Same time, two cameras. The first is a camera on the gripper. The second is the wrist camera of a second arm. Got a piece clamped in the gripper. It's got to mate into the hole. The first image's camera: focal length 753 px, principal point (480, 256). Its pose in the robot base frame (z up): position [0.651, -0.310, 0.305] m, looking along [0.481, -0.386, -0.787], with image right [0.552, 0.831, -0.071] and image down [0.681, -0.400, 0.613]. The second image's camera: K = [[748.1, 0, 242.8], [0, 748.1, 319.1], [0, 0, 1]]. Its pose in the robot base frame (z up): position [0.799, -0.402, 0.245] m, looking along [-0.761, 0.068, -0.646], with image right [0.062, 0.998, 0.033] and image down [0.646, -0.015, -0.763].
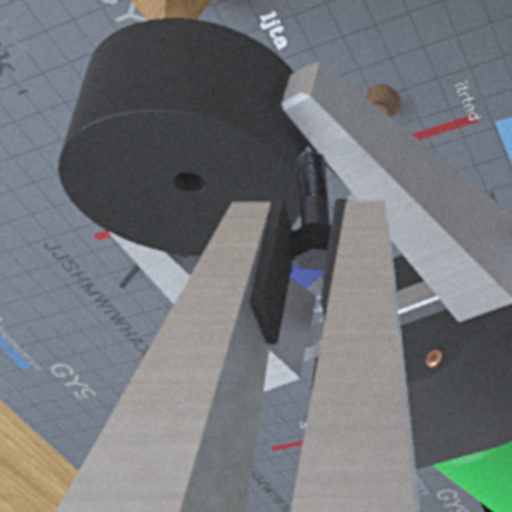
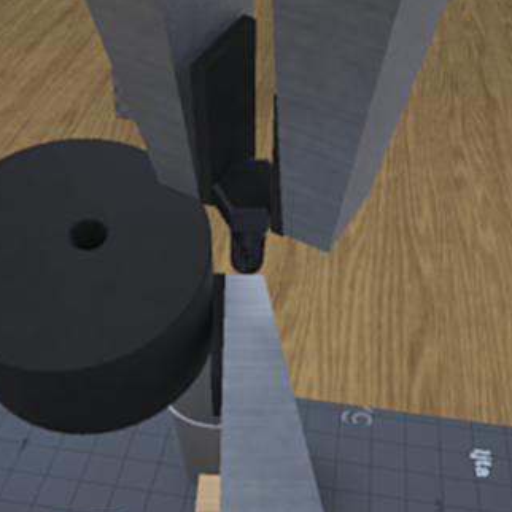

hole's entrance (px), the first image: (189, 183)
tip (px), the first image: (311, 158)
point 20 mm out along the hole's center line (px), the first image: (176, 258)
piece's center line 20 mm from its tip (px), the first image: (316, 240)
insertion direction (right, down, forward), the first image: [-0.08, -0.83, 0.56]
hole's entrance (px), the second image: (88, 234)
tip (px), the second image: (246, 260)
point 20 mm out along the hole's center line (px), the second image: (65, 158)
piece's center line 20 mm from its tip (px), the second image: (249, 200)
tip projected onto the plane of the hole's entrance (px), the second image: (246, 267)
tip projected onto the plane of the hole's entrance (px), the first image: (311, 150)

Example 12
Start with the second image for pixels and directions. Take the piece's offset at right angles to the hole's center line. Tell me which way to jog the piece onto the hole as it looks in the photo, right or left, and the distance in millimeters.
Left, 26.9 millimeters

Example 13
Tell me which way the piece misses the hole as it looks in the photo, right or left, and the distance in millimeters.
Right, 26.9 millimeters

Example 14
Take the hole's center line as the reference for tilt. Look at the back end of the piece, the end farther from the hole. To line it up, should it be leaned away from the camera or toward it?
Away

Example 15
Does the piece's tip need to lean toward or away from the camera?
It needs to lean toward the camera.

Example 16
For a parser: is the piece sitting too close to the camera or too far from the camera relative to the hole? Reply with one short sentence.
It is too close to the camera.

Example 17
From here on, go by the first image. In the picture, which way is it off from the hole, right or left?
right

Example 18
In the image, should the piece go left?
Yes

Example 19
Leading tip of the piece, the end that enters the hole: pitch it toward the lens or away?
Away

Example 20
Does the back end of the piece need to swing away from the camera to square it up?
No
